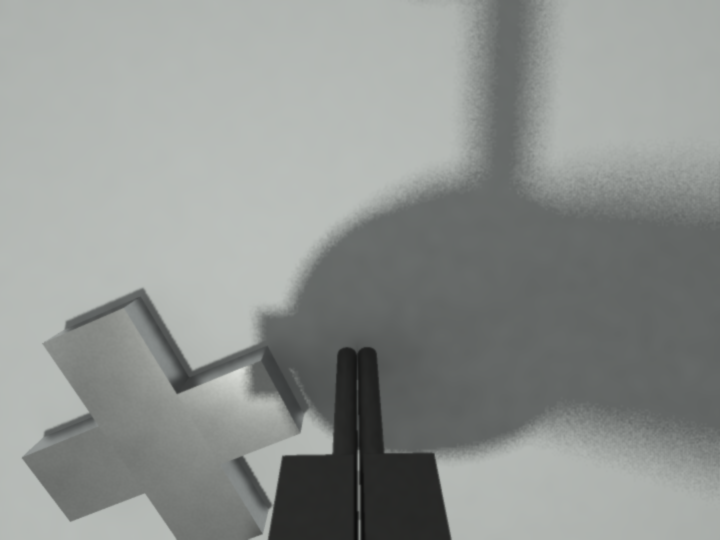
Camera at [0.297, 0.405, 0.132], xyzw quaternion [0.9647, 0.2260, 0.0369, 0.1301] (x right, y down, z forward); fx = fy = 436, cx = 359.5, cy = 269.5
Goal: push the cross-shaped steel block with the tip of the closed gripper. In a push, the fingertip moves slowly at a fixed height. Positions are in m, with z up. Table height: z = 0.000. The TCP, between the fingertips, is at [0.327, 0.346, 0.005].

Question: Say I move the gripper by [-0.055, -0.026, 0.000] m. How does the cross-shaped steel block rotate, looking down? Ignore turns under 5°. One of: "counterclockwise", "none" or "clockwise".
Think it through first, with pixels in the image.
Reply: The push goes from [357, 363] to [167, 362].
In the image, it goes mostly left.
The center of mass is at [167, 435].
The push's line passes above the center of mass.
Pushing left, above the center of mass, turns it counterclockwise.
Answer: counterclockwise
